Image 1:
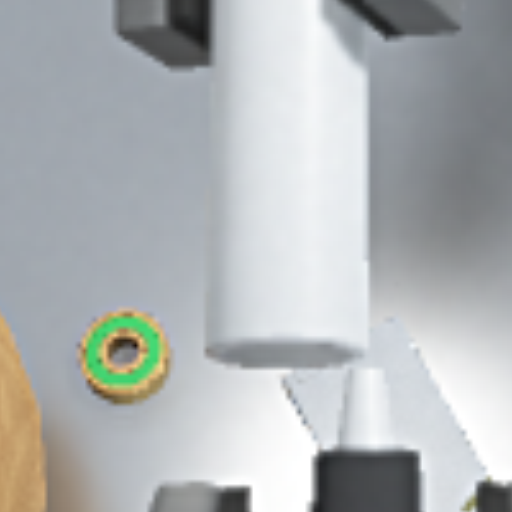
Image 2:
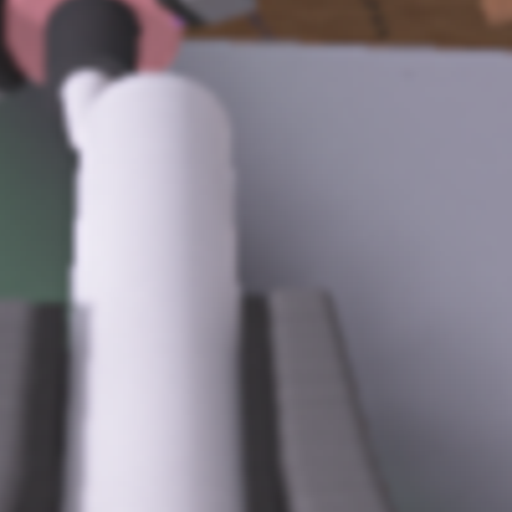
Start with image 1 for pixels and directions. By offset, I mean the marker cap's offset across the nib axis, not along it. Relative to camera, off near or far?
Far
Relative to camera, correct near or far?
Near
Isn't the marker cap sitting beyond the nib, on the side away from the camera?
Yes
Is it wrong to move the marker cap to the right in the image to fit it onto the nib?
No
